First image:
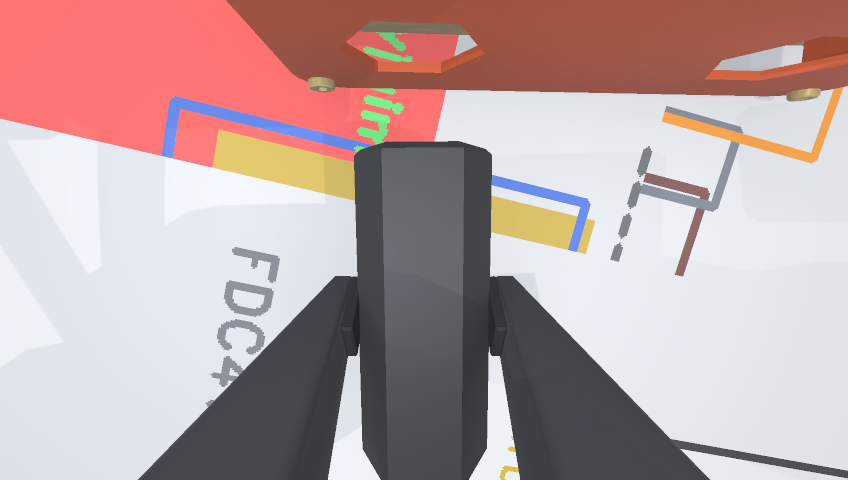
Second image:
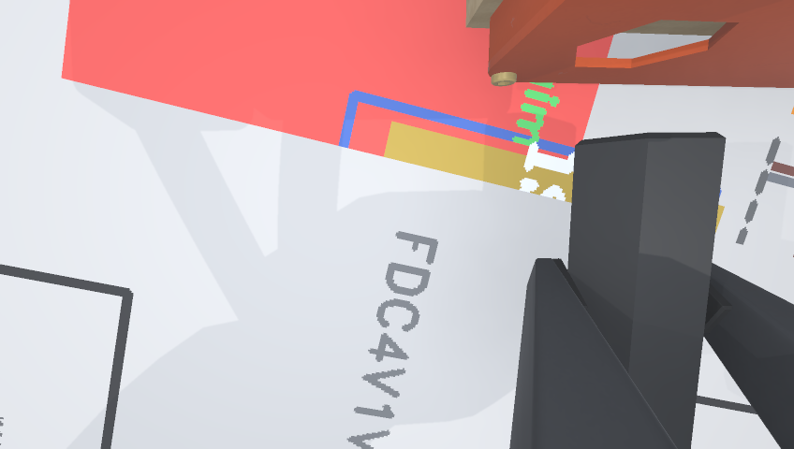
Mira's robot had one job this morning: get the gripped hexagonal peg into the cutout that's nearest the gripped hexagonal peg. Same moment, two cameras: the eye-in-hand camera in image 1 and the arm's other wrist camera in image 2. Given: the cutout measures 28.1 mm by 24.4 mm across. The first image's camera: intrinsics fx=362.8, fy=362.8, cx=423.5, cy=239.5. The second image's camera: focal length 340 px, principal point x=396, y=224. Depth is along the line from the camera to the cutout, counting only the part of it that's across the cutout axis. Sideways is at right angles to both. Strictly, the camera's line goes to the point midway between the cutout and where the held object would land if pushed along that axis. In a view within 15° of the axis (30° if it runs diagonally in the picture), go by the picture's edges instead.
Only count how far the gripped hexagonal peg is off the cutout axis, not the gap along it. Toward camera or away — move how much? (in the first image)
1.3 mm toward the camera.
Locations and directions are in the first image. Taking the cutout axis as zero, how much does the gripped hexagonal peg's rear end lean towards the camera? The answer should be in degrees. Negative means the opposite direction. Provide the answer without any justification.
1
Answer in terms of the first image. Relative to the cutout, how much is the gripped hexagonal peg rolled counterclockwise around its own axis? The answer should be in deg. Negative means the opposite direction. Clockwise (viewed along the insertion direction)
4
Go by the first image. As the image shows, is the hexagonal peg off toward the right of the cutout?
Yes
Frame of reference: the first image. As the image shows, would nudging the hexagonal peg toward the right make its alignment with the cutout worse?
Yes
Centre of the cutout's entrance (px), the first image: x=412, y=51
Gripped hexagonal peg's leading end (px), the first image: x=422, y=149
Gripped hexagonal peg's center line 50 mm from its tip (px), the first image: x=424, y=383
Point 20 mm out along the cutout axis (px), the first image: x=412, y=158
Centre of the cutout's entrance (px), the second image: x=643, y=48
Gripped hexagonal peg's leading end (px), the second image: x=640, y=139
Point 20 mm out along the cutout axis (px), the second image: x=633, y=148
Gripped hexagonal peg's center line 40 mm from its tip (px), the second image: x=625, y=317
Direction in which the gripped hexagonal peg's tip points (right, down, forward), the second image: [-0.01, -0.99, -0.13]
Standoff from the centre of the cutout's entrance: 18.0 mm
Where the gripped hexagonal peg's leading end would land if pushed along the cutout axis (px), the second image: x=648, y=50
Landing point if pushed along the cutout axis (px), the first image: x=422, y=54
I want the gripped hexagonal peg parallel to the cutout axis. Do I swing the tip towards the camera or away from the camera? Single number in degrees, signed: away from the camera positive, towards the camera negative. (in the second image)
0
